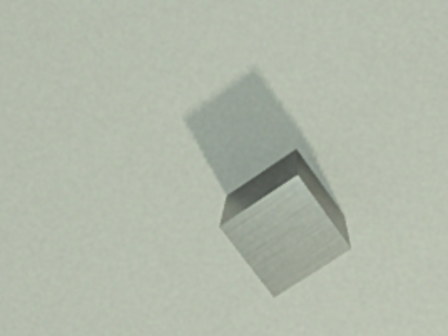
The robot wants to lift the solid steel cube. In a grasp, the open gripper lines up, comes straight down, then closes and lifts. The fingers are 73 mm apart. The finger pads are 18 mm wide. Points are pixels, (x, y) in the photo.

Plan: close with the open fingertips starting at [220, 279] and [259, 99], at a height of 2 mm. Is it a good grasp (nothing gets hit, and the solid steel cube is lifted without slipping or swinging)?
No
